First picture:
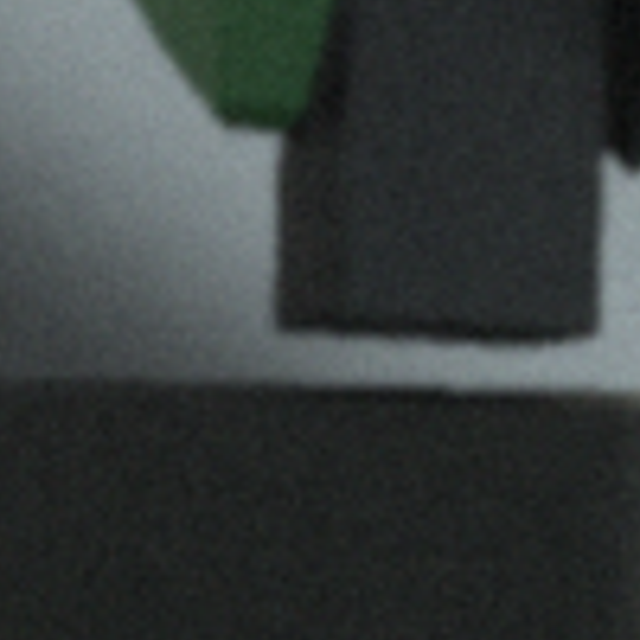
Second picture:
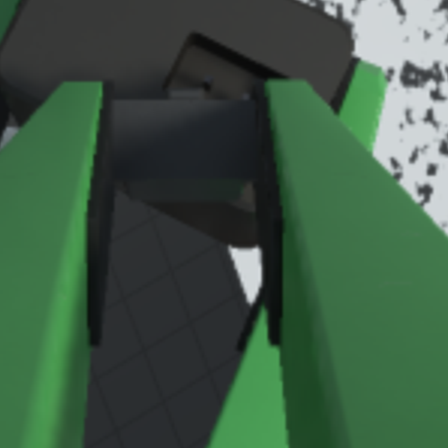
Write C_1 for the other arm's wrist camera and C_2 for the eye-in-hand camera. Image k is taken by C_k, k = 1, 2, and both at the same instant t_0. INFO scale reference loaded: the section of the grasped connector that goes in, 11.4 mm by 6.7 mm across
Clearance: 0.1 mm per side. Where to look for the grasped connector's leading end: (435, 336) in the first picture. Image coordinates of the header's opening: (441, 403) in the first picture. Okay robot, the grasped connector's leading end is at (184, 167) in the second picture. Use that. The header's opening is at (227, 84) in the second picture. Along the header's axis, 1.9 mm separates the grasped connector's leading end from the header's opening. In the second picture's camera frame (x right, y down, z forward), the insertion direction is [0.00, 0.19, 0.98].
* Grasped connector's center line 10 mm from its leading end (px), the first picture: (442, 78)
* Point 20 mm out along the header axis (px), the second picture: (232, 38)
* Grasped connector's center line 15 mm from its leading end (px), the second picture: (184, 140)
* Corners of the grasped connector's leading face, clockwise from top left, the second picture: (126, 133), (242, 133), (242, 201), (126, 201)
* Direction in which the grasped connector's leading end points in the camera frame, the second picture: [0.00, 0.19, 0.98]
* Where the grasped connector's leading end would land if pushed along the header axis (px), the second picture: (184, 170)
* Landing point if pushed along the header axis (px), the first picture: (434, 385)
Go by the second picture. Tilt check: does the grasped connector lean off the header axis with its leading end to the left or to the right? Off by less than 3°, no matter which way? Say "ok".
ok
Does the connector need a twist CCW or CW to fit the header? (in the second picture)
It needs a 27° twist CW.
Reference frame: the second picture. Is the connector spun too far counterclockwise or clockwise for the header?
Counterclockwise
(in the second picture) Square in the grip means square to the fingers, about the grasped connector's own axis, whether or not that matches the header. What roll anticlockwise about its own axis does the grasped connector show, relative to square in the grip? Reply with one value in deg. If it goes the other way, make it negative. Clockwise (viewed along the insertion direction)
0
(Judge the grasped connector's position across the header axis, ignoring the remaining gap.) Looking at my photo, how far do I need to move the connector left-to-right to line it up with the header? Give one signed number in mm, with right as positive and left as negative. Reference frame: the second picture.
+4.3 mm
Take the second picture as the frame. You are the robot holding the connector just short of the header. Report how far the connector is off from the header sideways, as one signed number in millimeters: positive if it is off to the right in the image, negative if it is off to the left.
-4.3 mm
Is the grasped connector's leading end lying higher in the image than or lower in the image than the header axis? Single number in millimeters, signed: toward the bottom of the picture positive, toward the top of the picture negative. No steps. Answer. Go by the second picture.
8.6
